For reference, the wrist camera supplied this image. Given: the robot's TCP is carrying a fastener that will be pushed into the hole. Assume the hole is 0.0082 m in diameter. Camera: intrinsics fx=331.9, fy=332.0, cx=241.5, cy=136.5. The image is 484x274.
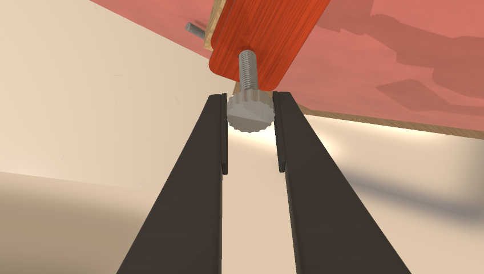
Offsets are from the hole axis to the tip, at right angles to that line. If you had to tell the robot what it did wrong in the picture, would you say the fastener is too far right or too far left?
I'd say it's too far right.
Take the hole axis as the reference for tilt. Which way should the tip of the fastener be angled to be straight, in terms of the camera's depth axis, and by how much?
Away from the camera, 8°
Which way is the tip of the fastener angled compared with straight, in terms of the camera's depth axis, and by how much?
Toward the camera, 8°
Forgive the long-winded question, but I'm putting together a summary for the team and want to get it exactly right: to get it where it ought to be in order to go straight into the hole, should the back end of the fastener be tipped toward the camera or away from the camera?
Toward
